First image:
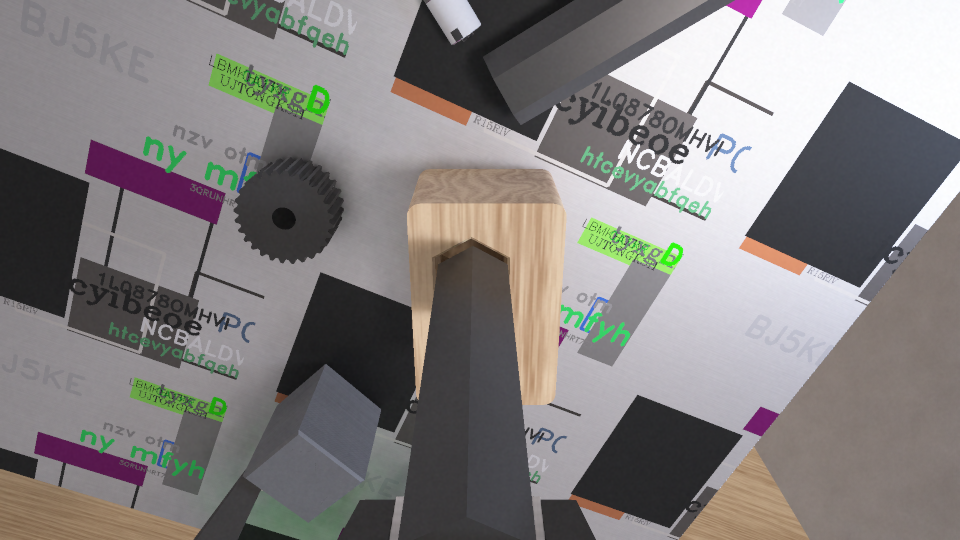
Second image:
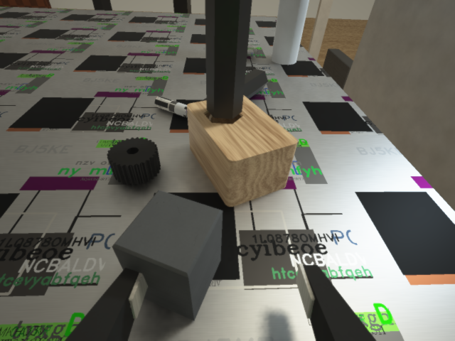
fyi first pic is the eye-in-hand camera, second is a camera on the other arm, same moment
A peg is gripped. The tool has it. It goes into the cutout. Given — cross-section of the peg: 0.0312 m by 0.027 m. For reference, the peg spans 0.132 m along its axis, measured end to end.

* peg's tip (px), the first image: (472, 282)
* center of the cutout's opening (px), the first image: (471, 277)
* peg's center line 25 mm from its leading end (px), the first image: (472, 313)
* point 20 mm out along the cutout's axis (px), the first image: (470, 301)
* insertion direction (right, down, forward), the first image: [0.00, -0.42, 0.91]
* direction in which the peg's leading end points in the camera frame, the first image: [0.00, -0.42, 0.91]
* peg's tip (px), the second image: (224, 110)
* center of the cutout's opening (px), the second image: (223, 114)
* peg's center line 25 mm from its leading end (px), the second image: (225, 82)
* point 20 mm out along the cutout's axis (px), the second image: (224, 93)
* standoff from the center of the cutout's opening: 4 mm
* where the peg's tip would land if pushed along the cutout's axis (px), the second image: (224, 114)
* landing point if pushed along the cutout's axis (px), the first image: (473, 278)

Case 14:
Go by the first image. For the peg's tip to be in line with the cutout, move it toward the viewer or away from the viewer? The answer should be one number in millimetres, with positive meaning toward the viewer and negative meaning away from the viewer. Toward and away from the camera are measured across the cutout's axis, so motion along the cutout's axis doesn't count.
0

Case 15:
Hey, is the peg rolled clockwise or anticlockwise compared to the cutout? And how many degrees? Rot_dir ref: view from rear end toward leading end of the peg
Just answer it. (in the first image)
0°

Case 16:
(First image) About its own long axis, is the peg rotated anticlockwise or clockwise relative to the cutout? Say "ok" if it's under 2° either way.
ok

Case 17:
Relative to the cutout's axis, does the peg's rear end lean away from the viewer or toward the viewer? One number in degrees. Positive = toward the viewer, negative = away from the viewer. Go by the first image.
0

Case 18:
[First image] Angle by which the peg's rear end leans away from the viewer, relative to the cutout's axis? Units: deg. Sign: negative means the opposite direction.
0
